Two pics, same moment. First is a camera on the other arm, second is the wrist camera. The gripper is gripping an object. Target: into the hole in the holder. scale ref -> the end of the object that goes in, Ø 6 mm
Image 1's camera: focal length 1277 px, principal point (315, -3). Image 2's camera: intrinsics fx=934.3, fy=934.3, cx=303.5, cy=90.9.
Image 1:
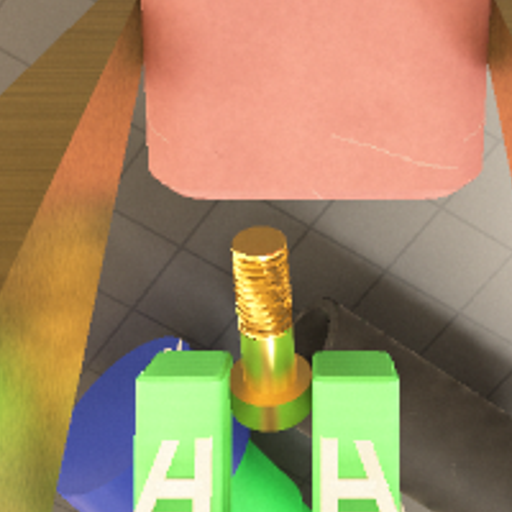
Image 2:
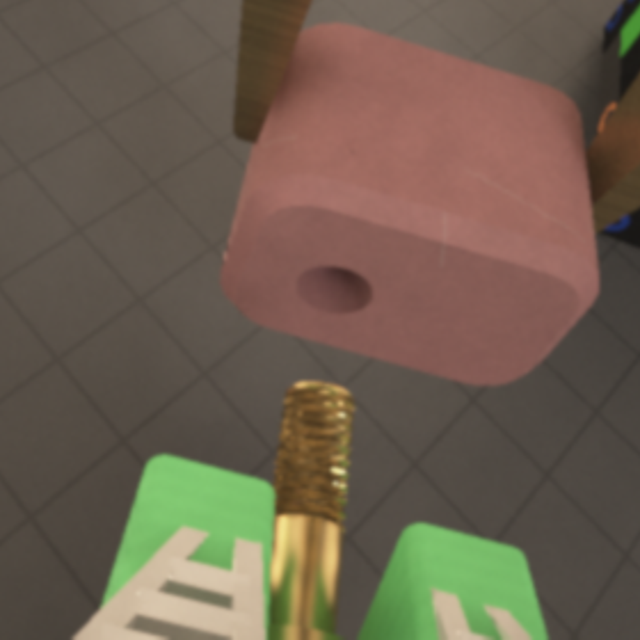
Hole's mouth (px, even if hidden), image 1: (256, 150)
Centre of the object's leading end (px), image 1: (258, 241)
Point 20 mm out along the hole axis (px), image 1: (259, 319)
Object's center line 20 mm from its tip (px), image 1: (271, 391)
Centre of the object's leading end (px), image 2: (319, 396)
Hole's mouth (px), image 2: (334, 290)
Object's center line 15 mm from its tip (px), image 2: (298, 596)
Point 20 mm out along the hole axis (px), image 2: (303, 509)
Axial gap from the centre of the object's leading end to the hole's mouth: 11 mm
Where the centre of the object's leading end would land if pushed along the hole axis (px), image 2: (334, 291)
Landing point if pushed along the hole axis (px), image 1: (257, 149)
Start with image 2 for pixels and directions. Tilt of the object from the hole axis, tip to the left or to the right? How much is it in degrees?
Left, 2°
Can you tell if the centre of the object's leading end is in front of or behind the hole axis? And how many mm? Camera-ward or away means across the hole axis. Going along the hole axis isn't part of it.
0 mm
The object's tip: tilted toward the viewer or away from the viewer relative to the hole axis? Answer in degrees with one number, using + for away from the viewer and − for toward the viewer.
-6
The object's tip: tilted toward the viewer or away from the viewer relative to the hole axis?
Toward
